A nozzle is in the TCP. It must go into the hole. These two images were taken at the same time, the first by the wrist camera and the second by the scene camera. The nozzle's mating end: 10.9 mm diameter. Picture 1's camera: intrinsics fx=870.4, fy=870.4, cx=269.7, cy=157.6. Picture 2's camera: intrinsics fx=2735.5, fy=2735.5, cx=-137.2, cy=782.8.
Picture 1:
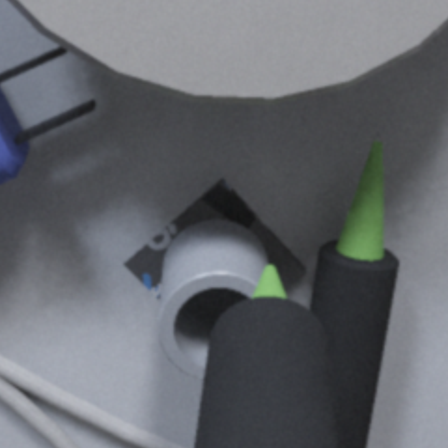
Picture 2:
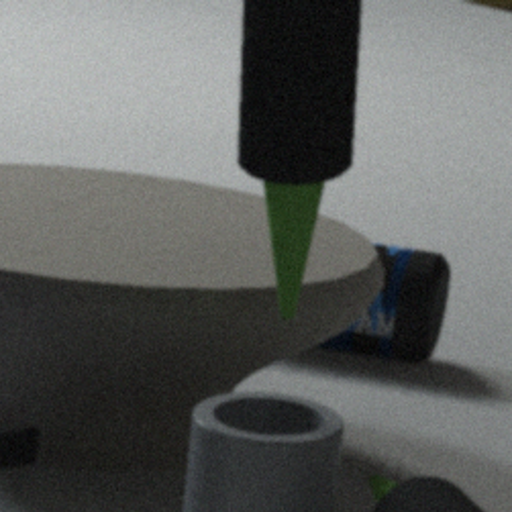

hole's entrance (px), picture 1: (218, 328)
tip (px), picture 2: (287, 316)
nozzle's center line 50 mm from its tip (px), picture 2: (301, 20)
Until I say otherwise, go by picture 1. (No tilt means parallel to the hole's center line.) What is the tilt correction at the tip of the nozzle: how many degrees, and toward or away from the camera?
2° away from the camera
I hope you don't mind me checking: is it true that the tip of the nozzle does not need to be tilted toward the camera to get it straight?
Yes
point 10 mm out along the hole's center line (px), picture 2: (275, 357)
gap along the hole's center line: 10.9 mm
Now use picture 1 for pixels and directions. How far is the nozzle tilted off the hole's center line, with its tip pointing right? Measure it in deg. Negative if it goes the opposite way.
5
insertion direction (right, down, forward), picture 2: [-0.03, 0.89, 0.46]
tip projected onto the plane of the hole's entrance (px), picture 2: (280, 378)
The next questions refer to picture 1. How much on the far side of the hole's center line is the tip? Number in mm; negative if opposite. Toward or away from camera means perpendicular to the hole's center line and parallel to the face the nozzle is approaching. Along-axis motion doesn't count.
-16.3
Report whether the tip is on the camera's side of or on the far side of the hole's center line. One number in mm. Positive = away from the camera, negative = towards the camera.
-16.3
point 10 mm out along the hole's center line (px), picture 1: (219, 353)
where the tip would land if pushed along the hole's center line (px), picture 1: (265, 248)
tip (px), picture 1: (269, 270)
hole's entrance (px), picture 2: (268, 416)
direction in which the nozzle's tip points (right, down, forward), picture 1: [0.01, -0.33, 0.94]
